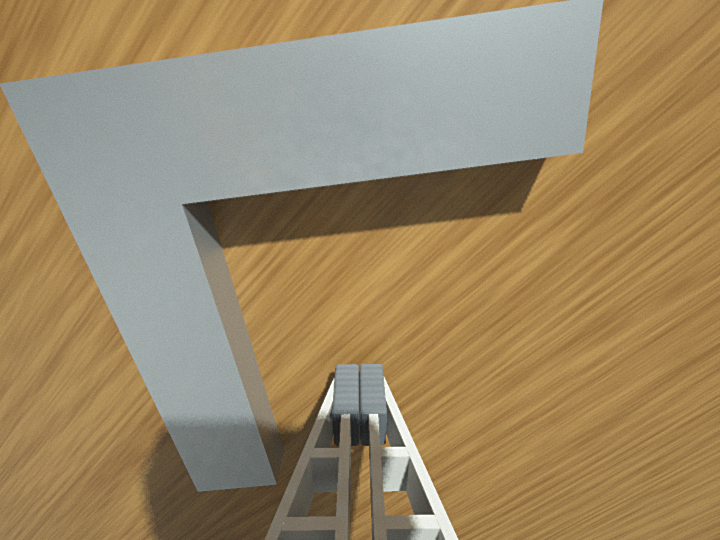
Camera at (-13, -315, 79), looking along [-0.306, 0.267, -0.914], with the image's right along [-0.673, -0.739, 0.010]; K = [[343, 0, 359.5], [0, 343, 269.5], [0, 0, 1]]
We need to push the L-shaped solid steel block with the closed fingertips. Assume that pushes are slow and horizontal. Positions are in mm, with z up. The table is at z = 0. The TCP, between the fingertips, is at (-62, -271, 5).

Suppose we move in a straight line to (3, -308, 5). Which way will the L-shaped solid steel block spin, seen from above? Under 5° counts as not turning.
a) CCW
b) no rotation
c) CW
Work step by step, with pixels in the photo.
The push goes from (359, 379) to (271, 76).
In the photo, it goes mostly up.
The center of mass is at (251, 248).
The push's line passes right of the center of mass.
Pushing up, right of the center of mass, turns it counterclockwise.
Answer: a
